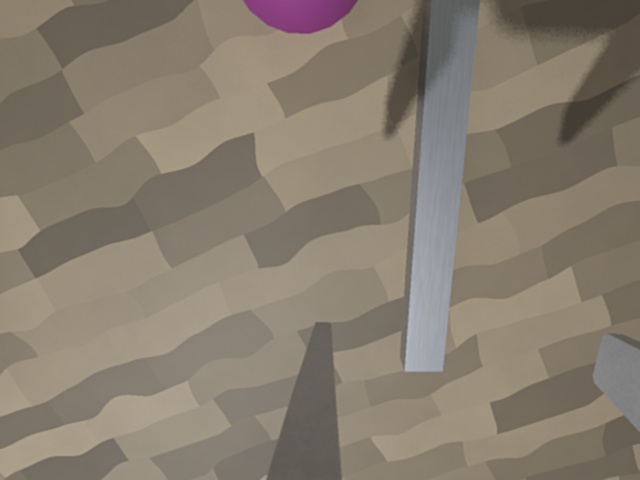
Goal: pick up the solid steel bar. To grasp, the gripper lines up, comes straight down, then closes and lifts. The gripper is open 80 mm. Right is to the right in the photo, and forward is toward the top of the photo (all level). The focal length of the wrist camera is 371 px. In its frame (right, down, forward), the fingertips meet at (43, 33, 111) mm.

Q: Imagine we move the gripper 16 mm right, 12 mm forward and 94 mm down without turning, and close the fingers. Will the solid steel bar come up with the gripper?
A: Yes

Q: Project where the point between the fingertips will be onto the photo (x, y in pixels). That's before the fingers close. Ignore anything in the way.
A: (431, 237)

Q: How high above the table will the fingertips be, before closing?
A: 6 mm
